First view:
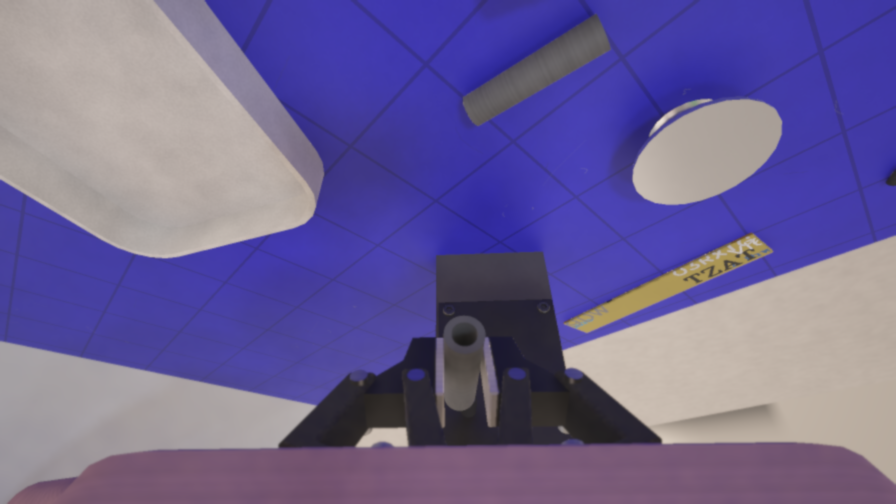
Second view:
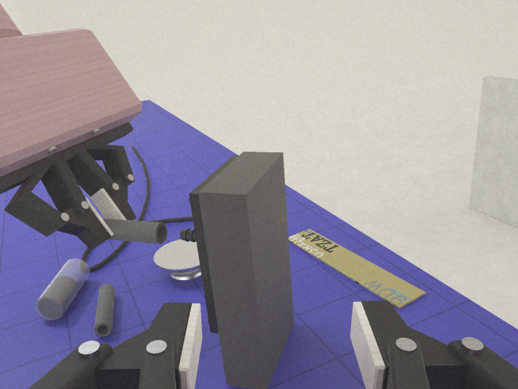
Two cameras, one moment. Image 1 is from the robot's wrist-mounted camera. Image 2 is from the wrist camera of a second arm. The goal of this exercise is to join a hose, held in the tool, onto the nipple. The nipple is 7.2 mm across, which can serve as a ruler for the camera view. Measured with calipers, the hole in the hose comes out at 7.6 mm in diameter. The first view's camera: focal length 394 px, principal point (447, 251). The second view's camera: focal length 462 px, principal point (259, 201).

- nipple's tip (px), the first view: (468, 398)
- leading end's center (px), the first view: (459, 394)
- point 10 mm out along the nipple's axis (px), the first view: (468, 390)
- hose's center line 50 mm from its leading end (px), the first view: (464, 334)
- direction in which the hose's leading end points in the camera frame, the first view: [-0.01, 0.63, 0.78]
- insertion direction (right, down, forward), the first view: [0.04, 0.60, 0.80]
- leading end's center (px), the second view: (161, 233)
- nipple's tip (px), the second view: (182, 234)
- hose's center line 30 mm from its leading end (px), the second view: (117, 229)
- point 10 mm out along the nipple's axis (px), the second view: (166, 233)
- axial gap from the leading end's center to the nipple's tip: 11 mm
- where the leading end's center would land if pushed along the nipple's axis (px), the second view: (179, 234)
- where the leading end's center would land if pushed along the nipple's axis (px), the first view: (459, 403)
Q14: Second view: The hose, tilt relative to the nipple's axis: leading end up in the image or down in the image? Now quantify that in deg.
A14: up, 1 degree
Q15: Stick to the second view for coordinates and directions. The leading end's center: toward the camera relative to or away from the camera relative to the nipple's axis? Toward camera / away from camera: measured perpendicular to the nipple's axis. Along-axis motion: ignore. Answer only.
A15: toward
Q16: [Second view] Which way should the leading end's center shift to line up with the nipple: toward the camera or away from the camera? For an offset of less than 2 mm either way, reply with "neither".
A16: away
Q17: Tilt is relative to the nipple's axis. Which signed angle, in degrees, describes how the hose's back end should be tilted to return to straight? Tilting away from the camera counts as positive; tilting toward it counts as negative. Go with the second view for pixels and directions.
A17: -3°
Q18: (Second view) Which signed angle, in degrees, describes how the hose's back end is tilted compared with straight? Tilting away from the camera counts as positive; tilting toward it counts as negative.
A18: +3°
